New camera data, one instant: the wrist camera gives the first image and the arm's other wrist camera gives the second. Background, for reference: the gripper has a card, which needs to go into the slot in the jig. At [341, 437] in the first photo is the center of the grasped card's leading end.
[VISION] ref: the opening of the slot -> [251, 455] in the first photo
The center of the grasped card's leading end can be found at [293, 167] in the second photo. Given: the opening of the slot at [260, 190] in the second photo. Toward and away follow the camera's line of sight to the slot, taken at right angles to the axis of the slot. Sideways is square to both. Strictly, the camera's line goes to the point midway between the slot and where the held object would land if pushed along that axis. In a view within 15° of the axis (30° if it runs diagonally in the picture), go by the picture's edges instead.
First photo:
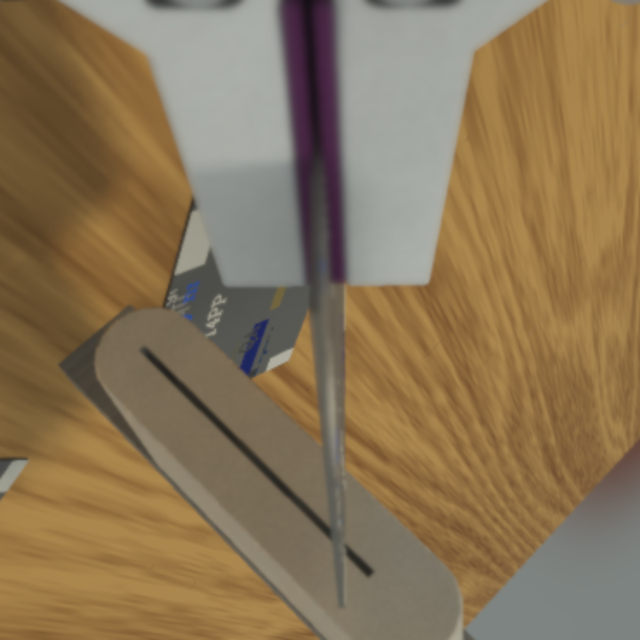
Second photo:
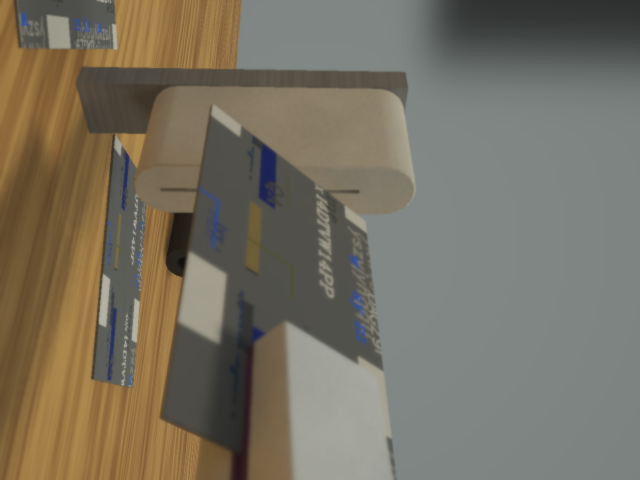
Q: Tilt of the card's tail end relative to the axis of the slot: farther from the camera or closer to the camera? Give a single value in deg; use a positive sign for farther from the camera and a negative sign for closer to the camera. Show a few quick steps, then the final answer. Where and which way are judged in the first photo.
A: If it were straight, the card would be seen about 22° from end-on
It's seen about 24° from end-on
Its tail end leans 24 - 22 = 2° farther from the camera, so its tip points closer to the camera
Answer: 2
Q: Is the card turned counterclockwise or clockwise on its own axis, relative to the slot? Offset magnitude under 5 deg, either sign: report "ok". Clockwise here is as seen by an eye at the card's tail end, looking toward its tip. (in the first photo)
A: clockwise
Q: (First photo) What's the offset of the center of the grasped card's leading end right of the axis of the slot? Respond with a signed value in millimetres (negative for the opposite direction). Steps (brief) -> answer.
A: Tip at [341, 437], slot at [251, 455]
Gap along the axis ≈ 3.4 mm
Pushed straight in, it lands at [343, 444]
Its miss has a component of 90.9 px right
Scale that way ≈ 6.38 px/mm
Offset = 90.9 / 6.38 = 14.2 mm
Answer: 14.2
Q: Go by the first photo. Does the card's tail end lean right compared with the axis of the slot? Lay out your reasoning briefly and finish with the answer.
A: Tip at [341, 437]
30 mm back along its center line: [336, 346]
If it were straight, that would be at [320, 355]
The difference has a component of 18.1 px right
At about 7.6 px/mm, that's 18.1 / 7.6 = 2.4 mm
Its tail end leans asin(2.4 / 30) = 5° that way, so its tip points left
Answer: yes
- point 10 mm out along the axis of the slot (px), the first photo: [240, 432]
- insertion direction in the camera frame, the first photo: [0.06, 0.40, 0.91]
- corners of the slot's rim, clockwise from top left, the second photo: [163, 187], [356, 190], [355, 193], [164, 191]
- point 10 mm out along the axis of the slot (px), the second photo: [258, 216]
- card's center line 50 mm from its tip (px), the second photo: [294, 314]
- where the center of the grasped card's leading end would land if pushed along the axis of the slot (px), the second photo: [294, 159]
